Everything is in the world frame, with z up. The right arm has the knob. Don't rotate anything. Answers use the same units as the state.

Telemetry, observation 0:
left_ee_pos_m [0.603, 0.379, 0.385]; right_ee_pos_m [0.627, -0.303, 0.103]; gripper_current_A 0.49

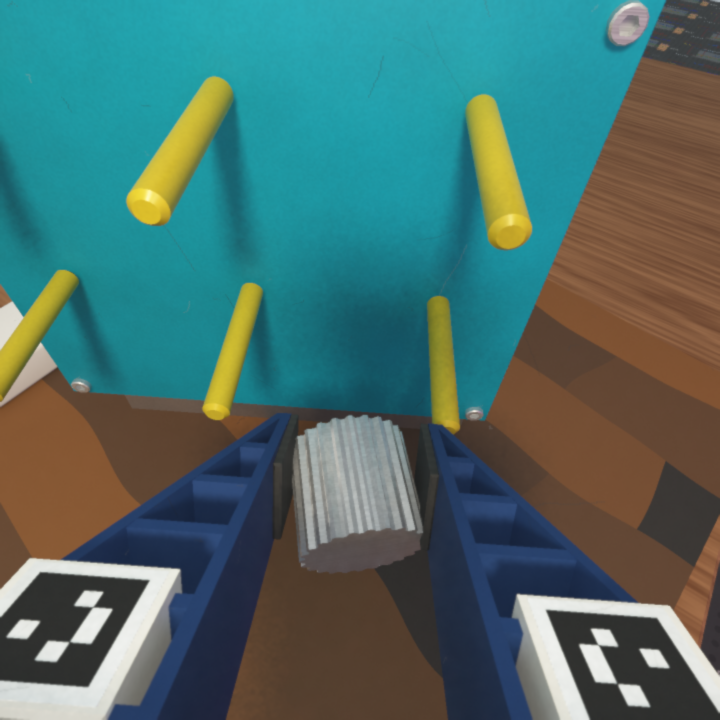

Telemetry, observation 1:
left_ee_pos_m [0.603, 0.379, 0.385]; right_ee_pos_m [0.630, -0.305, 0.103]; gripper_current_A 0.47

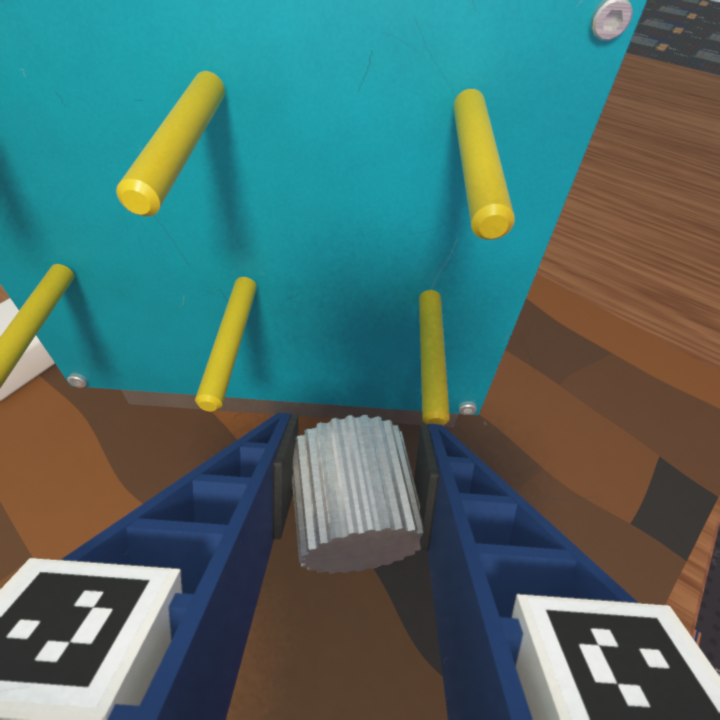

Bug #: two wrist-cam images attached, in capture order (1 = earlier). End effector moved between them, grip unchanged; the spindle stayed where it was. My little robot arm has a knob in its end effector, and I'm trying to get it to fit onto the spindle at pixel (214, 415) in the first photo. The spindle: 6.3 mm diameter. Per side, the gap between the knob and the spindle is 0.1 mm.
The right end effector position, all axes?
[0.630, -0.305, 0.103]

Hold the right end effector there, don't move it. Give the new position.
[0.630, -0.305, 0.103]
